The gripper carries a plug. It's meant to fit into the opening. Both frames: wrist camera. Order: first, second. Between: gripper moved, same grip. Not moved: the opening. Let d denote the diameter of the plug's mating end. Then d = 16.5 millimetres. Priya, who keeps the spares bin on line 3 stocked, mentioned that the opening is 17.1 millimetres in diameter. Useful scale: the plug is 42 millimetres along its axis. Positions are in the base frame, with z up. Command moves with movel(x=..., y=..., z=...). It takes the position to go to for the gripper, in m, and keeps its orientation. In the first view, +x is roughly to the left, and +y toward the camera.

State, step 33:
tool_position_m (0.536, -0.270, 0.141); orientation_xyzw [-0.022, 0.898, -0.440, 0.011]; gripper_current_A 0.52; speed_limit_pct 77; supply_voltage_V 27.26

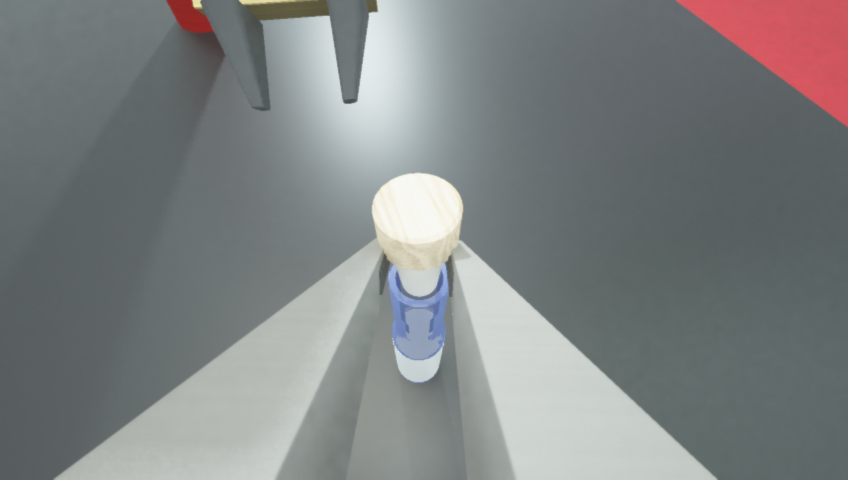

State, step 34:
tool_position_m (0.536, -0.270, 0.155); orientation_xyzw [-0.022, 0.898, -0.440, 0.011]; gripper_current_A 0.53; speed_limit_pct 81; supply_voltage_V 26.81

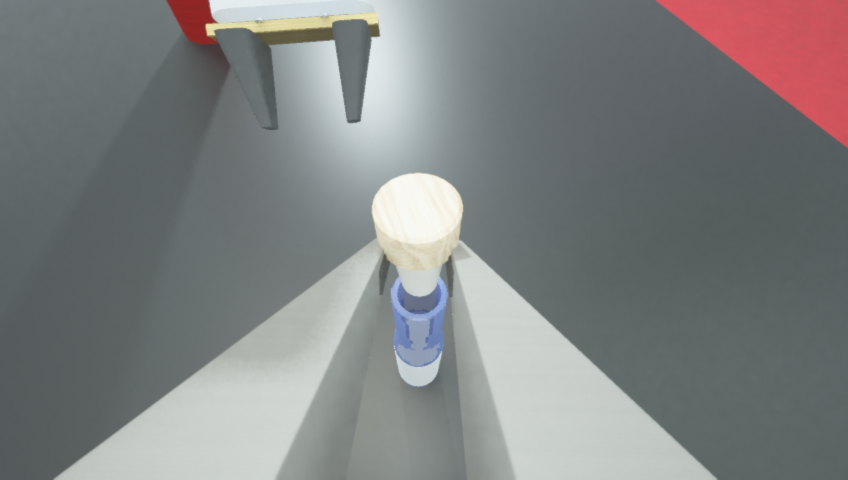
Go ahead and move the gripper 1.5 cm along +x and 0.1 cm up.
movel(x=0.551, y=-0.270, z=0.156)
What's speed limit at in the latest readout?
81%
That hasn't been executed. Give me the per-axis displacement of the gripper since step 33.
(0.000, 0.000, 0.014)
